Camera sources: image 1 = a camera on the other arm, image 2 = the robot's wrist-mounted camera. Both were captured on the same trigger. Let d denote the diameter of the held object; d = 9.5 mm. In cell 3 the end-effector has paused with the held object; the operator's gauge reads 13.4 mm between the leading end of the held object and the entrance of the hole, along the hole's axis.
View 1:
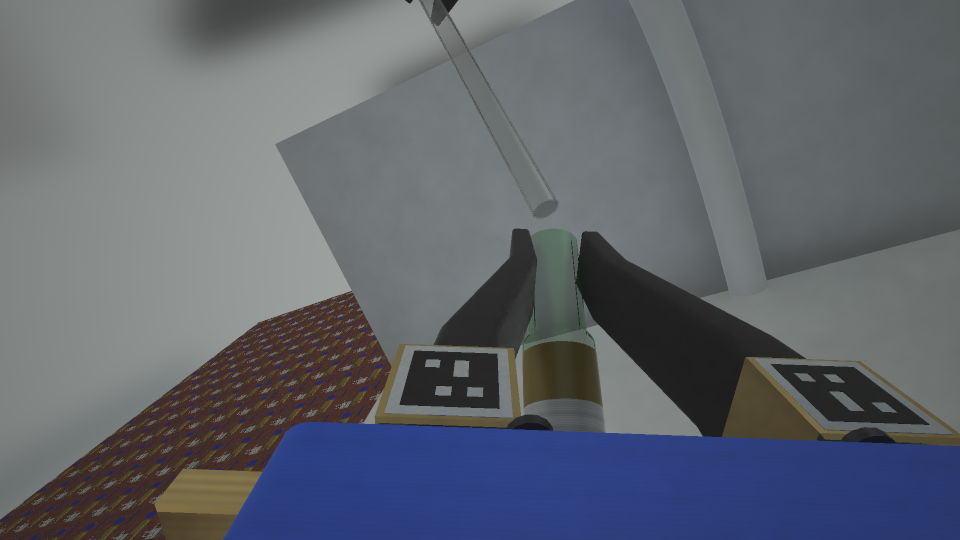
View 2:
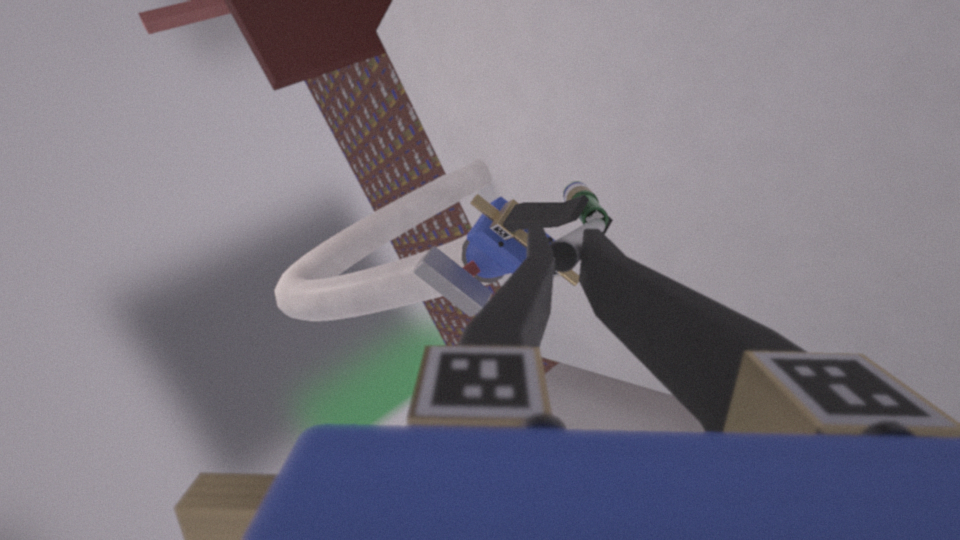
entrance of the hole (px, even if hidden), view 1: [551, 244]
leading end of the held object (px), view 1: [545, 209]
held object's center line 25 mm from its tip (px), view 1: [517, 158]
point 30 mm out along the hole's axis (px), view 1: [546, 176]
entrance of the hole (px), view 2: [595, 219]
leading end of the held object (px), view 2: [596, 226]
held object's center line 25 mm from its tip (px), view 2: [593, 228]
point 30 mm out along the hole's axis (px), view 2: [606, 234]
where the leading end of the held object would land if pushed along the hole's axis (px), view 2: [592, 219]
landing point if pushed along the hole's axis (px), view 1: [547, 241]

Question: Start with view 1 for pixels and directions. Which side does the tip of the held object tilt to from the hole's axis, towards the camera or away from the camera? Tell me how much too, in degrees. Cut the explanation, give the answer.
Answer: 5° away

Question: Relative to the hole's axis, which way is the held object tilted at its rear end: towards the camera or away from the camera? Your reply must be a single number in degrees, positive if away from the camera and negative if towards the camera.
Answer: -5

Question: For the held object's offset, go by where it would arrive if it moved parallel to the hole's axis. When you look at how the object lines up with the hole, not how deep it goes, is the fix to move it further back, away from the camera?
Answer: Yes

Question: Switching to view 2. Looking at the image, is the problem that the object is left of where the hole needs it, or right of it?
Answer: It's left of it.

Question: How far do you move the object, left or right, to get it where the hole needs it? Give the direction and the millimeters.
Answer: 2.0 mm right
